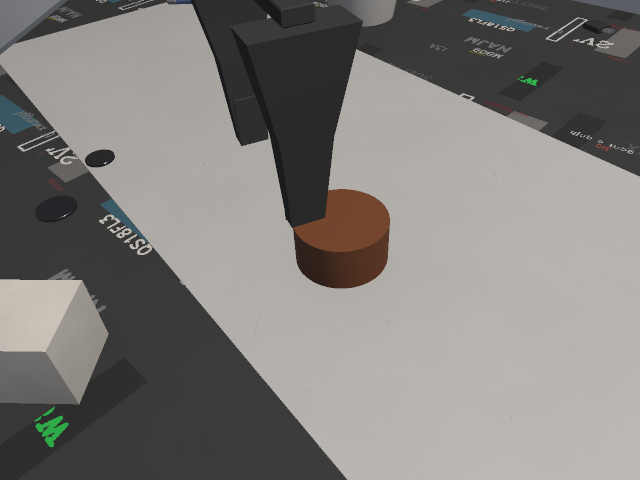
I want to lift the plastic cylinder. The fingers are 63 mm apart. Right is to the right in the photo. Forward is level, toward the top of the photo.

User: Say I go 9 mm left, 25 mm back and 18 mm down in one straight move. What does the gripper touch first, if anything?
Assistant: Nothing
